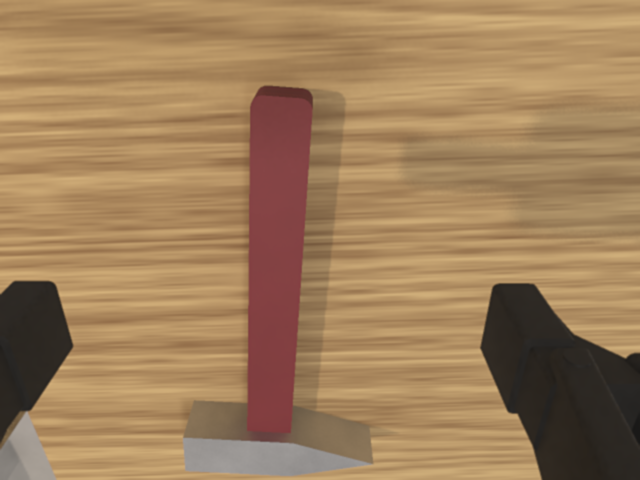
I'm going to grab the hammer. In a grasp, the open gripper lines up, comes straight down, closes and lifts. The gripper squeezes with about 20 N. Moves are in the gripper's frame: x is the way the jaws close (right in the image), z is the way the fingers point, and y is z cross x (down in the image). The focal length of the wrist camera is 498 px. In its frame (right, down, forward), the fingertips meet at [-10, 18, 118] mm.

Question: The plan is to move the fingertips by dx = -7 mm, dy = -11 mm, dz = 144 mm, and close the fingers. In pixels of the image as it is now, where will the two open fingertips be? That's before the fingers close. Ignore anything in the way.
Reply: [181, 116] and [387, 117]

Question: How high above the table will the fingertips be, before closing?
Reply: 15 mm

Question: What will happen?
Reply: It swings in the fingers, since they grip too far from its center of mass.
